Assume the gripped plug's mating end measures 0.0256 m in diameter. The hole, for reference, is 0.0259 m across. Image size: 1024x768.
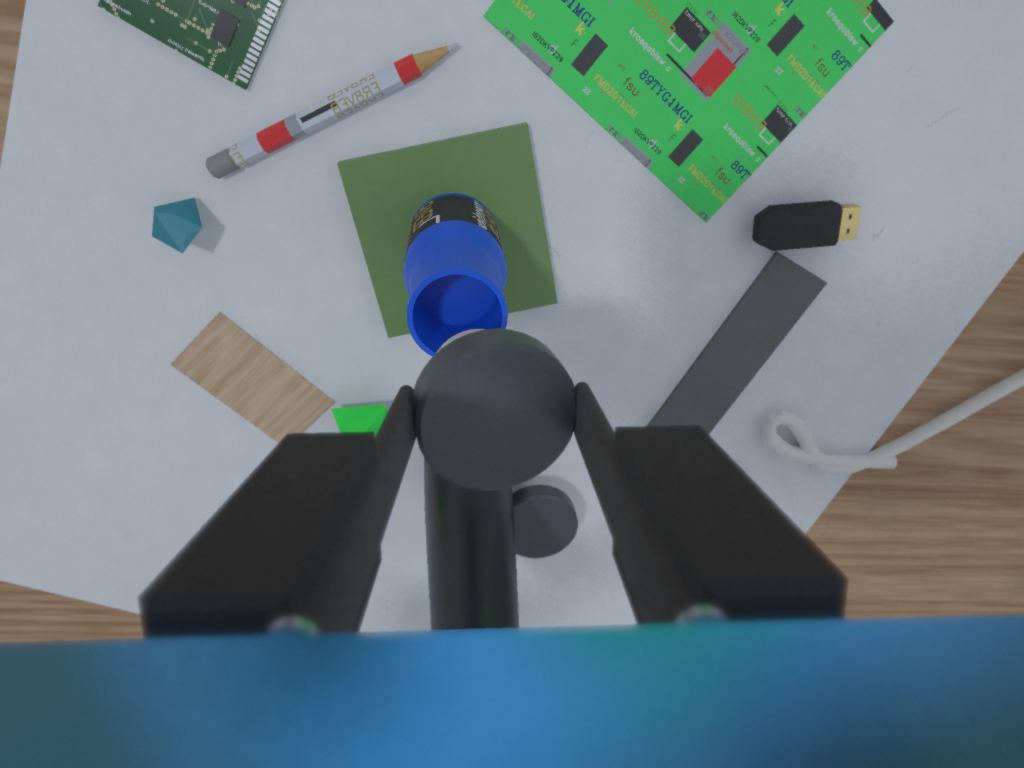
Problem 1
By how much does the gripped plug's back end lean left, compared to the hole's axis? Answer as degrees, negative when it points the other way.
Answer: -9.1
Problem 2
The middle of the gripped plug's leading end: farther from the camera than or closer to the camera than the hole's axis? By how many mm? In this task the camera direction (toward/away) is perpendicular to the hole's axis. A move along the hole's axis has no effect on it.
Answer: 0 mm
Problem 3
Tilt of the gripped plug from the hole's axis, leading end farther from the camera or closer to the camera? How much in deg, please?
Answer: 1.3° farther
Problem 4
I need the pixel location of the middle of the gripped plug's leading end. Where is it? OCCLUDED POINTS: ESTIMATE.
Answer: [475, 371]
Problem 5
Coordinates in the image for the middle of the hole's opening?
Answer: [457, 317]
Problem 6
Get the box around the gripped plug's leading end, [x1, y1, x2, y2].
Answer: [430, 329, 519, 412]
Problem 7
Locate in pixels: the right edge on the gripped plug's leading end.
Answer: [519, 365]
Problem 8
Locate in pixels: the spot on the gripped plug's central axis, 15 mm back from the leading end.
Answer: [488, 398]
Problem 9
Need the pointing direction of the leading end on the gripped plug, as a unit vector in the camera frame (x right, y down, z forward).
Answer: [-0.24, -0.42, 0.87]
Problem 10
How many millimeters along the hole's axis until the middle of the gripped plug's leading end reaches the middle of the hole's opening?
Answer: 35 mm
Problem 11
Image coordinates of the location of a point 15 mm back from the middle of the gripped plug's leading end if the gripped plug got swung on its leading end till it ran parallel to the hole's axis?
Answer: [478, 401]
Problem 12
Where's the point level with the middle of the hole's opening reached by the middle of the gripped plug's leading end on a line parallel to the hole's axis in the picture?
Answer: [470, 317]
